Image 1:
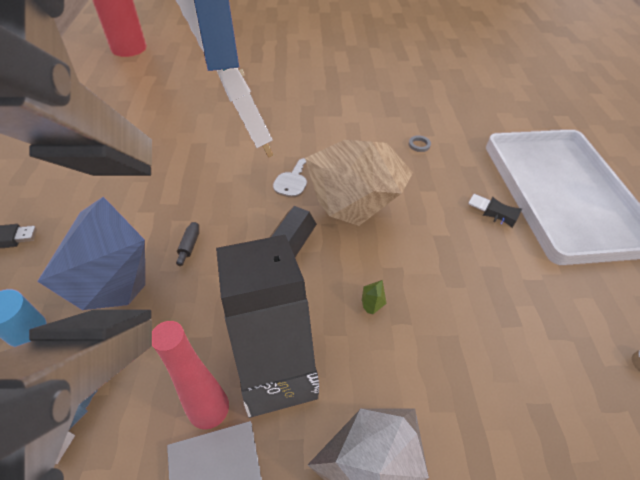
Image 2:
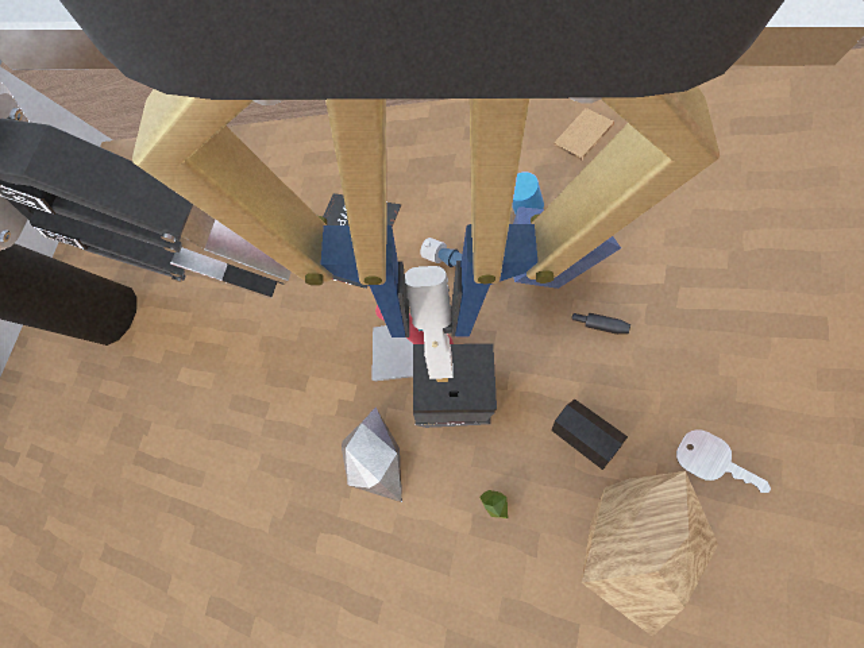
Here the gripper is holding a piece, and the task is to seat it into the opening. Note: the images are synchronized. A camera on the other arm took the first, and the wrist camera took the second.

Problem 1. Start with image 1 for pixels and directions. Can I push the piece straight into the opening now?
No. Tilt the piece's back end 18 degrees right and 8 degrees to the far side, pivoting on its tip. Move the piece 4.1 mm left and 7.8 mm to the far side. Then slide it straight in.

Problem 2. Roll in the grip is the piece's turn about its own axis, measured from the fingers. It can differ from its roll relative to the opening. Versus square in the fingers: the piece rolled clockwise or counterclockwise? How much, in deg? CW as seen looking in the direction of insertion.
Can't tell exactly from this view: somewhere between 15 degrees clockwise and 21 degrees counterclockwise. A closer look or another angle would help.

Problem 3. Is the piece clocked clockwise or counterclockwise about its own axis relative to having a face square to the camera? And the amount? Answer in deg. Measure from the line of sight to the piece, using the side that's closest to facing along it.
Can't tell exactly from this view: somewhere between 28 degrees clockwise and 11 degrees counterclockwise. I'd look again from closer, or from another side.
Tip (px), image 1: (270, 154)
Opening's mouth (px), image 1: (276, 258)
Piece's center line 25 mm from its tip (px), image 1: (244, 103)
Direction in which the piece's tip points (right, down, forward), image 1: [0.36, 0.71, 0.61]
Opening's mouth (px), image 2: (454, 393)
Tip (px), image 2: (442, 379)
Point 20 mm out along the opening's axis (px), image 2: (455, 387)
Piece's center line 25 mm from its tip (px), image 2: (437, 349)
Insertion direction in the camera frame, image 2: [-0.01, 0.31, 0.95]
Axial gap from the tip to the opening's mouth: 59.1 mm
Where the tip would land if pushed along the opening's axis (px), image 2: (440, 399)
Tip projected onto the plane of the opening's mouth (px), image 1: (285, 265)

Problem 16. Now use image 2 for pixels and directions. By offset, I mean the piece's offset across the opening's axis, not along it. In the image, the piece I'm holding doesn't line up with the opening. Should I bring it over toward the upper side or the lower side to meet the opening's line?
upper
